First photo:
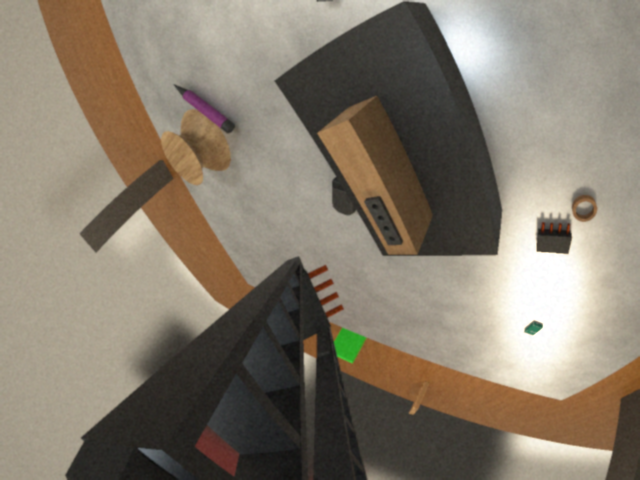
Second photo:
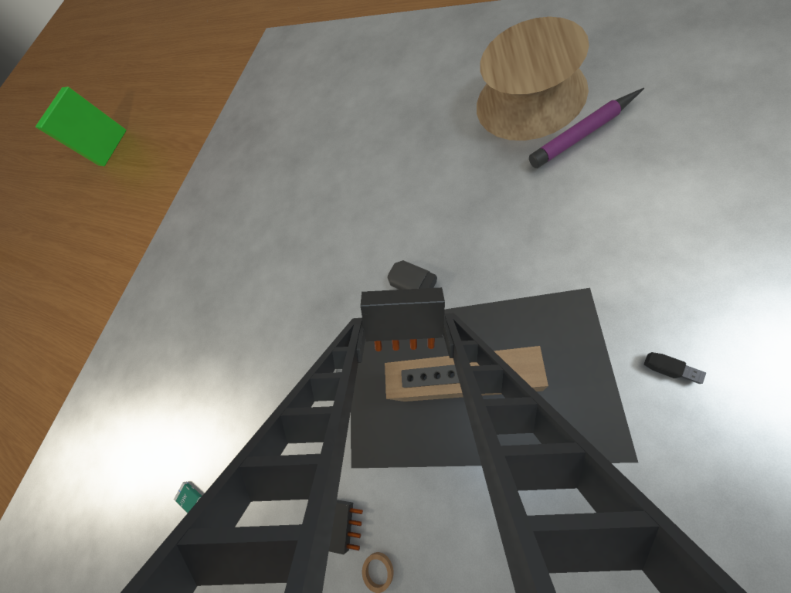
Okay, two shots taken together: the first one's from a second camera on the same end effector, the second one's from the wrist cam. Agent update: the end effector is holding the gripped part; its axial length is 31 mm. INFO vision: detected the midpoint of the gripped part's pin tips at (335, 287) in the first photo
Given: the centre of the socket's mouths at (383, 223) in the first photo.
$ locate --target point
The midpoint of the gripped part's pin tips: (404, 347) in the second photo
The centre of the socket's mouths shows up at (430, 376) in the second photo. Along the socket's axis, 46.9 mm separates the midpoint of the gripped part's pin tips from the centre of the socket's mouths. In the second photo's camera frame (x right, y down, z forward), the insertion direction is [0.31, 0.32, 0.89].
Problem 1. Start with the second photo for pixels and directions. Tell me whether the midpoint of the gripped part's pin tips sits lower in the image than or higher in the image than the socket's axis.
higher
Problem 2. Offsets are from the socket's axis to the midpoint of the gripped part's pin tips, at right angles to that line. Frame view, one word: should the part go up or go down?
down
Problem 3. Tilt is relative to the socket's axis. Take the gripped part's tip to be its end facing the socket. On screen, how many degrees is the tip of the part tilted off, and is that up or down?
30°, down
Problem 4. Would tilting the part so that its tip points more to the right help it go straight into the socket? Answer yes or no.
yes
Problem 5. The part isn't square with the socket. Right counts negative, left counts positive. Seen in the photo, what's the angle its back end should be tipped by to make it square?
13°
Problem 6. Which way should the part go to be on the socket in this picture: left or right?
right
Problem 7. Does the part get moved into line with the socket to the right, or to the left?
right
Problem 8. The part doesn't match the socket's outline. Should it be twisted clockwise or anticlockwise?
clockwise
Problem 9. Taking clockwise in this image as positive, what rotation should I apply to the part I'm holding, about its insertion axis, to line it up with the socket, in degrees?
+4°
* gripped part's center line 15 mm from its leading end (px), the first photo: (308, 301)
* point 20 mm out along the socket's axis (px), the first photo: (369, 248)
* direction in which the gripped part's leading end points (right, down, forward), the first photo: [0.89, -0.42, 0.20]
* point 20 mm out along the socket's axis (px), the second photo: (421, 371)
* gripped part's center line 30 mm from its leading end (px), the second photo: (402, 297)
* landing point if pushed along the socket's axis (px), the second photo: (427, 362)
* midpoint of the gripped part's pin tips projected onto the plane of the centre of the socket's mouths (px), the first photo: (373, 225)
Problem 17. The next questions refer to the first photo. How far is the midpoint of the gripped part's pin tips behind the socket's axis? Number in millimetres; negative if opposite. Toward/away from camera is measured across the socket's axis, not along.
+6.1
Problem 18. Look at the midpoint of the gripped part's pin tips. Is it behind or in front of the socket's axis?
behind
